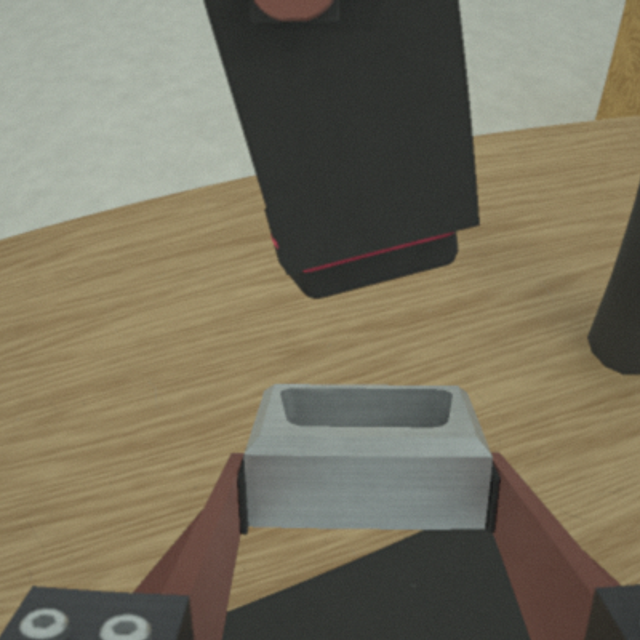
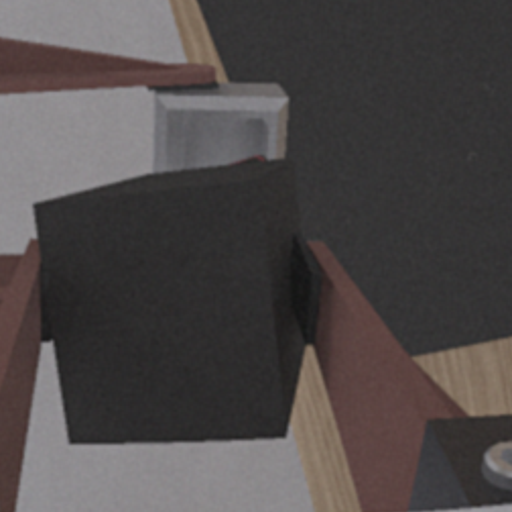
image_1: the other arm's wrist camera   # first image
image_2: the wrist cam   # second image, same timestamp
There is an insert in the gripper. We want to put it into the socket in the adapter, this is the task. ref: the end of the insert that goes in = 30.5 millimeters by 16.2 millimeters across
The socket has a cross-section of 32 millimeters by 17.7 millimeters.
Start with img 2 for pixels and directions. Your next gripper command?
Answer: Swing the insert's rear end 12° right and 16° away from the camera, pivoting on its tip. Roll it 11° clockwise, as seen from its rear end. Move the insert 0.7 mm towards the camera. Then push it straight in.
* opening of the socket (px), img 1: (367, 406)
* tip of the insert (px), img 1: (373, 261)
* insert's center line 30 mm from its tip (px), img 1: (338, 86)
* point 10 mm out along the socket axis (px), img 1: (368, 352)
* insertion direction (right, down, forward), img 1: [0.00, 0.93, 0.36]
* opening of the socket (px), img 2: (224, 190)
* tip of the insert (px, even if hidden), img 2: (237, 239)
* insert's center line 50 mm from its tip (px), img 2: (173, 305)
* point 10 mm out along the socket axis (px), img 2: (228, 206)
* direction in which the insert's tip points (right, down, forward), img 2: [0.28, -0.06, 0.96]
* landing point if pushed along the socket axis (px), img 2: (223, 193)
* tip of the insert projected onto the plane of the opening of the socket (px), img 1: (371, 406)
